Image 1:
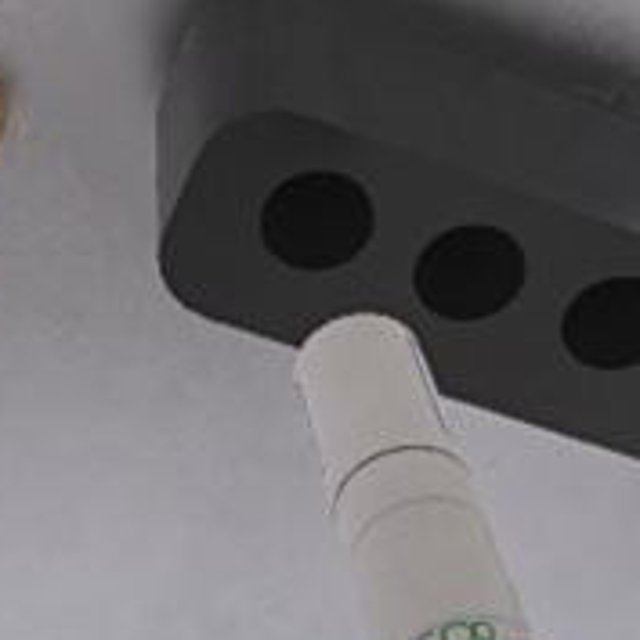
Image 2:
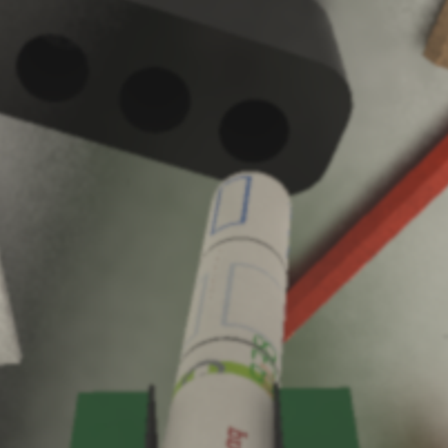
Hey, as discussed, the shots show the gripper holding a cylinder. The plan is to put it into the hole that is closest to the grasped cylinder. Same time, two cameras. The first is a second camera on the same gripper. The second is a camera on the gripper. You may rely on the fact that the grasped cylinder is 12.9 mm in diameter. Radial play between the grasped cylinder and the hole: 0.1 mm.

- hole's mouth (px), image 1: (317, 221)
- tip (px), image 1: (357, 367)
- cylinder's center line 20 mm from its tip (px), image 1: (399, 490)
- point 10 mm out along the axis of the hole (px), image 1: (324, 264)
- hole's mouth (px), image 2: (254, 131)
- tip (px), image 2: (251, 208)
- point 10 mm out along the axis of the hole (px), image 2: (256, 155)
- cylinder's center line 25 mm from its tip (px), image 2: (240, 287)
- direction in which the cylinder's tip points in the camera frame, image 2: [0.10, -0.49, 0.87]
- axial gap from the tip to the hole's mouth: 30.1 mm
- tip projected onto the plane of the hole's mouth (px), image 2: (244, 129)
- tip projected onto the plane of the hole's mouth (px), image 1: (331, 226)
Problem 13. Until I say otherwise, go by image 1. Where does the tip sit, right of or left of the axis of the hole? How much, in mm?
1.6 mm right
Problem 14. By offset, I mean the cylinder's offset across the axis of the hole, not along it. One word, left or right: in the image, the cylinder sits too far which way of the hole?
right
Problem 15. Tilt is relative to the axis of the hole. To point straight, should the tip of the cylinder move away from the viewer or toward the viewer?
away
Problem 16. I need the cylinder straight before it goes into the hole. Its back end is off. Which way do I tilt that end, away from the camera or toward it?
Toward the camera.
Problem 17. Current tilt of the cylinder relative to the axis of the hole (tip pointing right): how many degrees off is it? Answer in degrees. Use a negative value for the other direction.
-5
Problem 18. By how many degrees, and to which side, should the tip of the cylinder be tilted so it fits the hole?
5° to the right
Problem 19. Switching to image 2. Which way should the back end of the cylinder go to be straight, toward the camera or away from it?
Away from the camera, by 2°.
